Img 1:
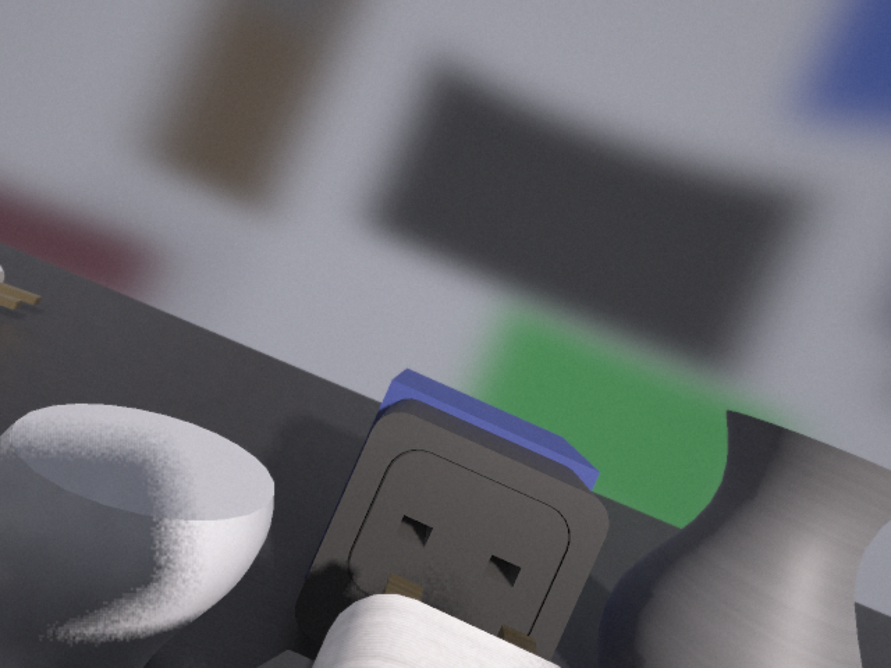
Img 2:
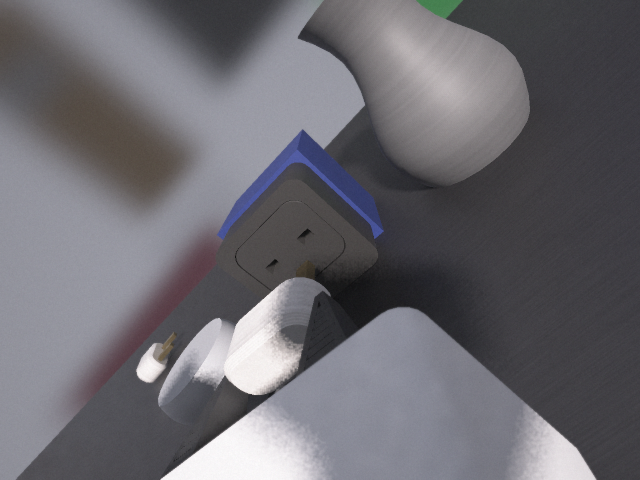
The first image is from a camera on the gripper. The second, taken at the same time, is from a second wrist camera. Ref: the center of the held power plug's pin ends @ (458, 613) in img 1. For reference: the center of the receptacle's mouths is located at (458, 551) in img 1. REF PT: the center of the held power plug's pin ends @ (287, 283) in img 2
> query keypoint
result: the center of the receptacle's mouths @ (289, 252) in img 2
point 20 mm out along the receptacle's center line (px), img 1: (459, 595)
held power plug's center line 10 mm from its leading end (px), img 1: (457, 648)
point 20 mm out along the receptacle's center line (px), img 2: (285, 276)
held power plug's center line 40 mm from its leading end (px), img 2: (276, 359)
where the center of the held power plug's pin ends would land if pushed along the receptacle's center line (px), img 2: (291, 253)
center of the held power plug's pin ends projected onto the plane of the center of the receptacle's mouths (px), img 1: (456, 556)
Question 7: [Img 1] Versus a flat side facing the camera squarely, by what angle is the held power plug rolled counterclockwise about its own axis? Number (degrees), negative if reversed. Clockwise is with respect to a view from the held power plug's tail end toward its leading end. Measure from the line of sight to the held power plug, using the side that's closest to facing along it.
-23
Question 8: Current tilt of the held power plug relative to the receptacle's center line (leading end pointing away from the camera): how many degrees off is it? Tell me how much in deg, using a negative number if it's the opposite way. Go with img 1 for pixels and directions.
-1
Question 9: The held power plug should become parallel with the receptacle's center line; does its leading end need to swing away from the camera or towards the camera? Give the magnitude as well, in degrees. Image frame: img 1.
away, 1°
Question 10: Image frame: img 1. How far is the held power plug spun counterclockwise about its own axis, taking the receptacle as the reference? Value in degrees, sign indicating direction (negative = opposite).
0
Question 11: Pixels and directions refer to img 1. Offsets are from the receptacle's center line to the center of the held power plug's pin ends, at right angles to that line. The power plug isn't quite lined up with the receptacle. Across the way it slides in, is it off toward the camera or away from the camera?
away
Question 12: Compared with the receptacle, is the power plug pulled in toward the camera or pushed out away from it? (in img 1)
Pushed out
